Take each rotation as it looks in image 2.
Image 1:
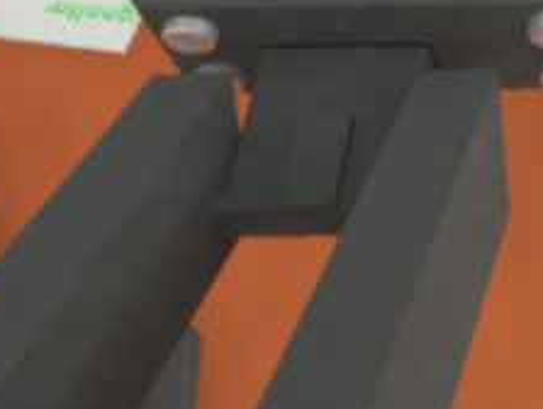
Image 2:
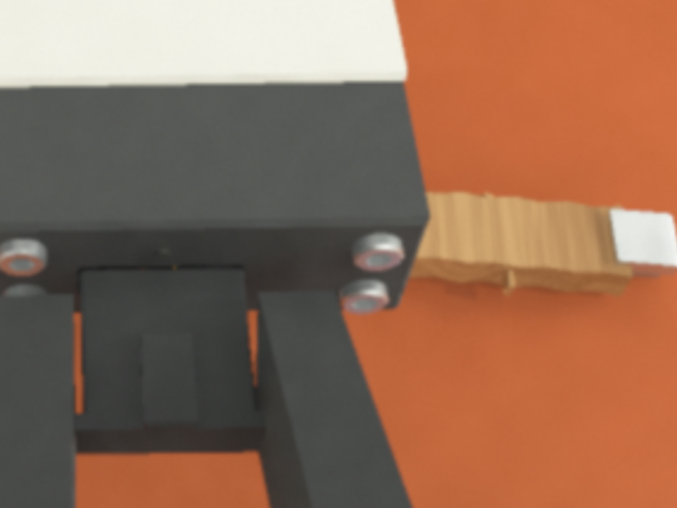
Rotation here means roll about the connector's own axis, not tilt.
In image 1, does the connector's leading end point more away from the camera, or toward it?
Away
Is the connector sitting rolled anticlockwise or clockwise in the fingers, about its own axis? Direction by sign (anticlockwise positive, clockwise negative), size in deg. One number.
0
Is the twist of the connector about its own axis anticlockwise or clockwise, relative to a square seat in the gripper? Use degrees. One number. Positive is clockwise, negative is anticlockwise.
0
